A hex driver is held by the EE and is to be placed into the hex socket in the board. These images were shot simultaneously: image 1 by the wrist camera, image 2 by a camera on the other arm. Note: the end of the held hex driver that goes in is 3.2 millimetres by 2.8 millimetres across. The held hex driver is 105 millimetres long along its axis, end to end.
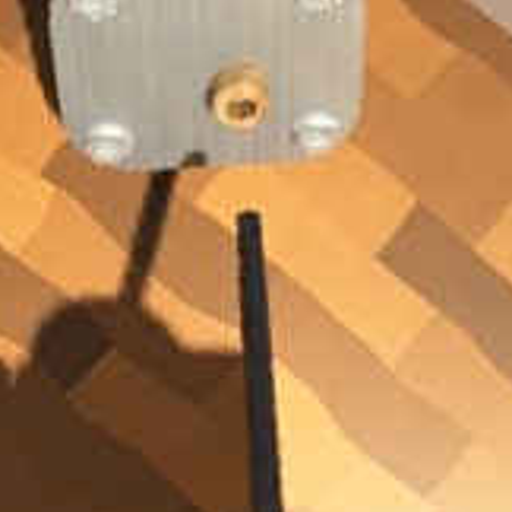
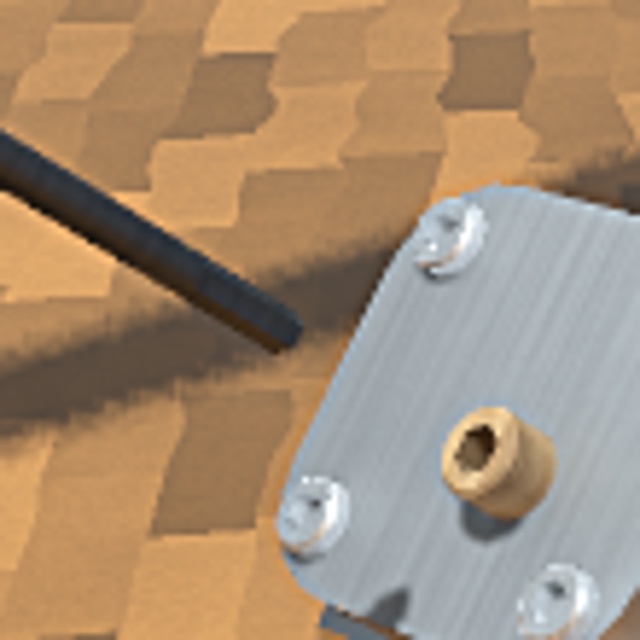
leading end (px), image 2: (287, 334)
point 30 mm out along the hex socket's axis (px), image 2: (191, 275)
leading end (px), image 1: (248, 218)
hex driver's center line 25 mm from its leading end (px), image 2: (25, 174)
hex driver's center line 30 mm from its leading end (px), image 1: (261, 416)
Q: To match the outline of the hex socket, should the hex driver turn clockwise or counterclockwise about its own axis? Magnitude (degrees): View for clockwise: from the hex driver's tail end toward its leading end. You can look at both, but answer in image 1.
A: Hard to tell from this view: probably between 4.0 degrees clockwise and 26.0 degrees counterclockwise. I'd look again from closer, or from another side.
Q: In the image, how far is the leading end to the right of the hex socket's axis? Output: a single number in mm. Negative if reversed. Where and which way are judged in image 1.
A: 0.0
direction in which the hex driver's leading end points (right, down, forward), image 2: [0.56, 0.46, 0.69]
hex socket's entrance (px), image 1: (241, 108)
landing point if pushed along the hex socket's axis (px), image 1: (241, 109)
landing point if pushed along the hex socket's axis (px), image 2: (476, 449)
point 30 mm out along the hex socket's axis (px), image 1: (252, 276)
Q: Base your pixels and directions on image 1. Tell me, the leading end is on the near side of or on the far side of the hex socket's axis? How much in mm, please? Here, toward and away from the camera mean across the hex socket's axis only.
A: 0.0 mm
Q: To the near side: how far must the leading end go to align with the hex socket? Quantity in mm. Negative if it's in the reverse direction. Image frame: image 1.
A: 0.0
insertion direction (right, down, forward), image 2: [0.56, 0.46, 0.69]
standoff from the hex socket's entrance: 20.4 mm
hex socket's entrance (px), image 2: (476, 449)
